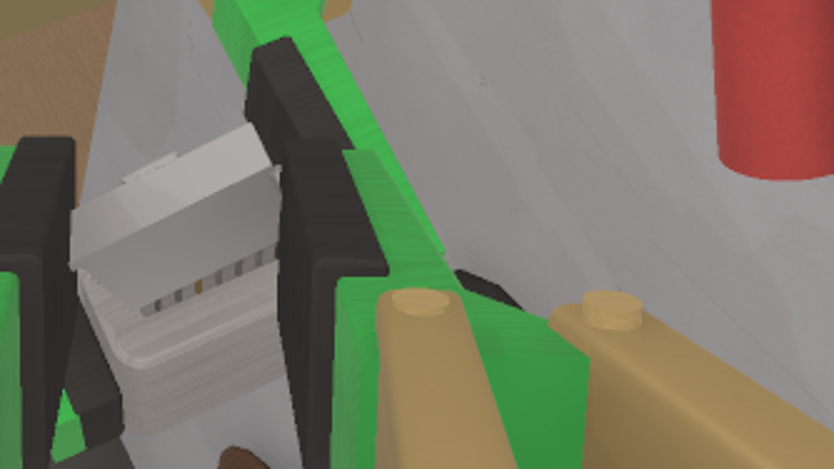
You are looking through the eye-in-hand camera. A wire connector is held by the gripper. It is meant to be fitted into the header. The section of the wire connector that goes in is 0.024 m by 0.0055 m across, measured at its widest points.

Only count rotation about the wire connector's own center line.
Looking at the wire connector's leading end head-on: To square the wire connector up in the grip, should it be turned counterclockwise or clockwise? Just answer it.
counterclockwise
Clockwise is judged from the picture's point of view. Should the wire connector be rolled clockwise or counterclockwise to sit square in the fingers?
clockwise
